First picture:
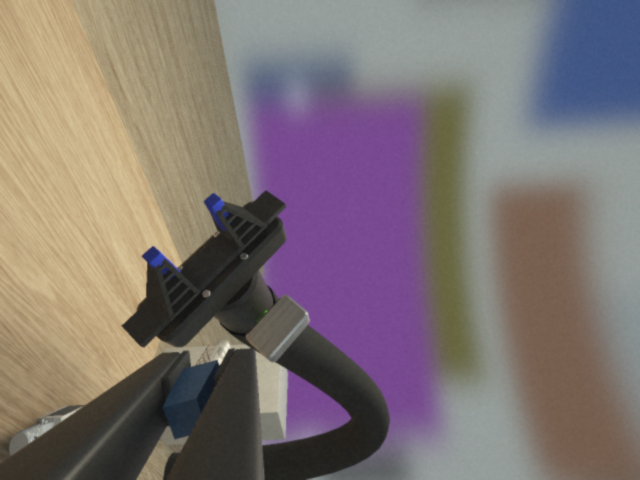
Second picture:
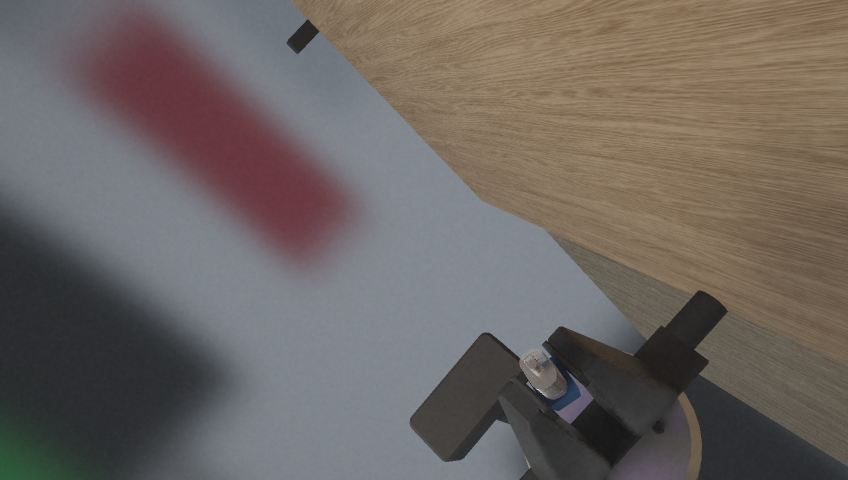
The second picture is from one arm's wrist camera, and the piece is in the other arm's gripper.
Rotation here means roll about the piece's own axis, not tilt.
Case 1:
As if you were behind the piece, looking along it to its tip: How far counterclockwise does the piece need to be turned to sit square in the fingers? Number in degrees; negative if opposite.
-13
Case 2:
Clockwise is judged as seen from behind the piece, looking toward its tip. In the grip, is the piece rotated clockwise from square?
No
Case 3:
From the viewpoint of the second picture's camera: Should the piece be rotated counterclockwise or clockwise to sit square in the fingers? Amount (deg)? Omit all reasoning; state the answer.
Counterclockwise, 13°
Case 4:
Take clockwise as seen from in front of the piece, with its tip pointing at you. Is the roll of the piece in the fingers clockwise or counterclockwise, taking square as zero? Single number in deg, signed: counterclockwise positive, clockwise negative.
-13
